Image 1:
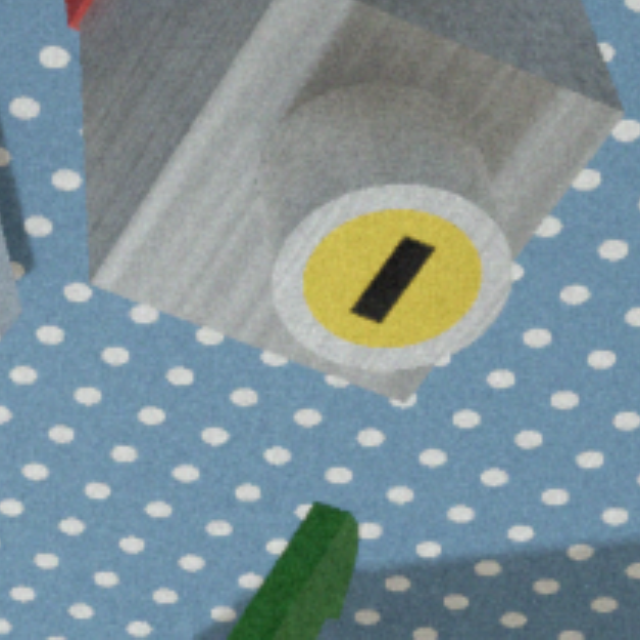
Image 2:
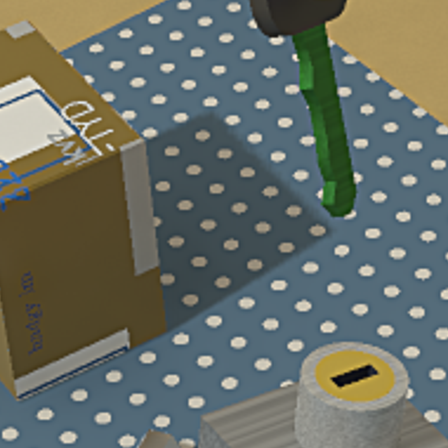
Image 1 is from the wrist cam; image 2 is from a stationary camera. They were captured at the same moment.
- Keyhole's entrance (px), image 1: (392, 279)
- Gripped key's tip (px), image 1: (341, 536)
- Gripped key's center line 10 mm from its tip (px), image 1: (291, 620)
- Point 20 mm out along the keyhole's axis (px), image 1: (433, 472)
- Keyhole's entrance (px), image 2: (354, 376)
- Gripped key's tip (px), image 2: (342, 215)
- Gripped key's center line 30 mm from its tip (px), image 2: (309, 41)
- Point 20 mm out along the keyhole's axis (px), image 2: (367, 284)
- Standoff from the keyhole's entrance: 29.0 mm
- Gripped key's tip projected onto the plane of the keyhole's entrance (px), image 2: (325, 348)
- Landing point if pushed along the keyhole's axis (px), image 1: (294, 245)

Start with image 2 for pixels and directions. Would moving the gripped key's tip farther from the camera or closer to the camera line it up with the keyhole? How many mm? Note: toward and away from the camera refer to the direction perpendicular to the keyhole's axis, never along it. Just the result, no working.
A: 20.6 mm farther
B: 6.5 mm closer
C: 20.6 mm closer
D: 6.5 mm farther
B

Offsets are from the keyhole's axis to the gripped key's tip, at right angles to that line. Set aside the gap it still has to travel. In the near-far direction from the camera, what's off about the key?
It's too far from the camera.

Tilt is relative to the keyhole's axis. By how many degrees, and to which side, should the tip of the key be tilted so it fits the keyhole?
18° to the left

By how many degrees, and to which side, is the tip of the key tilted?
18° to the right

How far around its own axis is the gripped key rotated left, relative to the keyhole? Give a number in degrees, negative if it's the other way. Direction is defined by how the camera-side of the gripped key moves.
-26

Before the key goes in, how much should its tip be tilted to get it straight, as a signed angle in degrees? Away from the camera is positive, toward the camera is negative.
+24°

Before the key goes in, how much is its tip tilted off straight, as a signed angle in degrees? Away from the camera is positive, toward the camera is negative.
-24°

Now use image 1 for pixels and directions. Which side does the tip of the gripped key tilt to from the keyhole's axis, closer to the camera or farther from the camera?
Farther

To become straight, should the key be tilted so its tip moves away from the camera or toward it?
It should be tilted so its tip moves toward the camera.
